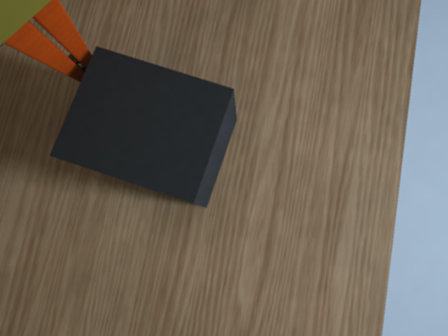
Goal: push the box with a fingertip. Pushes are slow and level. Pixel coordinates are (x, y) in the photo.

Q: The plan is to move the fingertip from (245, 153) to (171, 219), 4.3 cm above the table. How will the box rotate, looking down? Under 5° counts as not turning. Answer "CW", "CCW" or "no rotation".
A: CW
